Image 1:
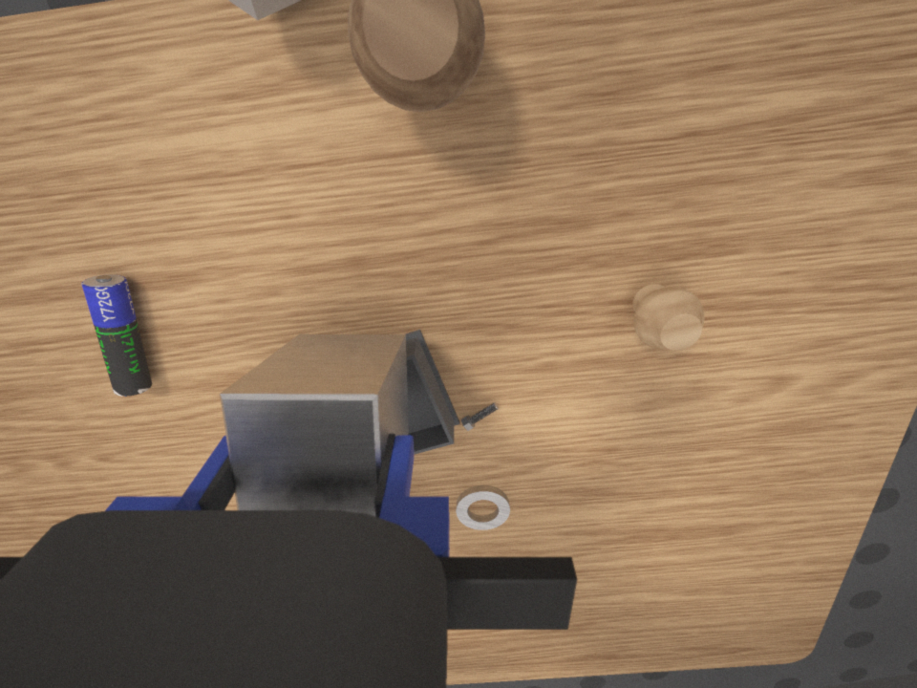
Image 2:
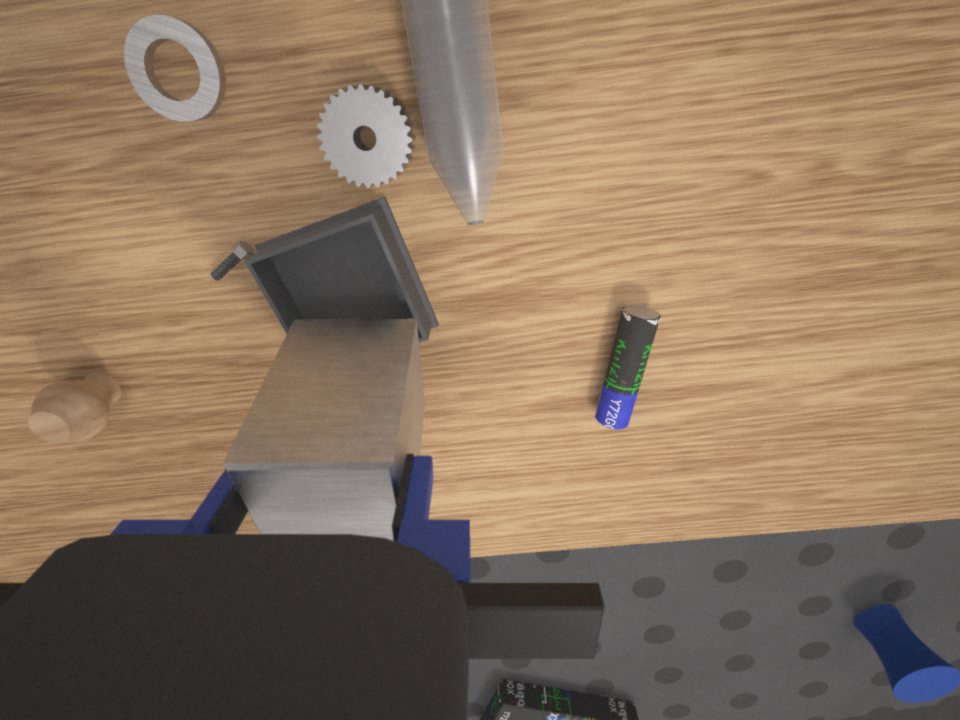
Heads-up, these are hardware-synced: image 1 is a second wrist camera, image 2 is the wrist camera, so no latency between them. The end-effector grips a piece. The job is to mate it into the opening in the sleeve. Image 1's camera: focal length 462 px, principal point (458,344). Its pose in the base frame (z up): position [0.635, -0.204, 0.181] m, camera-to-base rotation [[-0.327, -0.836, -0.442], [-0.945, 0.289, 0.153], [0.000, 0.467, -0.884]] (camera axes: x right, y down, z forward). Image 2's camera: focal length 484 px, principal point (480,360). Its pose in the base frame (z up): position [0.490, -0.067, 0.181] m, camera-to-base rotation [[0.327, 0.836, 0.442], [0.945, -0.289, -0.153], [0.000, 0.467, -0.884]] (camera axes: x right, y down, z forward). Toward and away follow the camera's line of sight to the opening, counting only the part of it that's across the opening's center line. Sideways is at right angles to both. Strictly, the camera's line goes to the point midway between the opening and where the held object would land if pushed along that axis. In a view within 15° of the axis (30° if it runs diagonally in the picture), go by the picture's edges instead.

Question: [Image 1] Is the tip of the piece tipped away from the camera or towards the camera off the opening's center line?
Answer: away
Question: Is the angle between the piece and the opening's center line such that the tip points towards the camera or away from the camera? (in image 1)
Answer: away
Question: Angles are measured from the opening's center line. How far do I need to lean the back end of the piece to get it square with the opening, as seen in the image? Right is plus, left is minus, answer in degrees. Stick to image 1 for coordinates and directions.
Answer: 4°
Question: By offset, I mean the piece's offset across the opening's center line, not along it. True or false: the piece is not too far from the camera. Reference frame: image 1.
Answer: True
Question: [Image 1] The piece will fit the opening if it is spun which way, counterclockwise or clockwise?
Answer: counterclockwise
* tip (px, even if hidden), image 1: (356,383)
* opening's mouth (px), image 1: (382,416)
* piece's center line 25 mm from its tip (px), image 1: (339,409)
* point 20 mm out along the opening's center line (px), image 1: (375,447)
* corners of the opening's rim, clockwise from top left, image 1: (311,389), (412,358), (449,442), (357,467)
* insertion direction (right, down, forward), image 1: [0.00, -0.47, 0.88]
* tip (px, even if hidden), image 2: (365,363)
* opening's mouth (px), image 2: (339,302)
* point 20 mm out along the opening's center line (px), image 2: (323,325)
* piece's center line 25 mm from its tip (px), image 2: (351,413)
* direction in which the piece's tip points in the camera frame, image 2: [-0.01, -0.64, 0.77]
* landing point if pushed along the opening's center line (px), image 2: (368,355)
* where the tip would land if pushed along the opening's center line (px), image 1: (359,374)
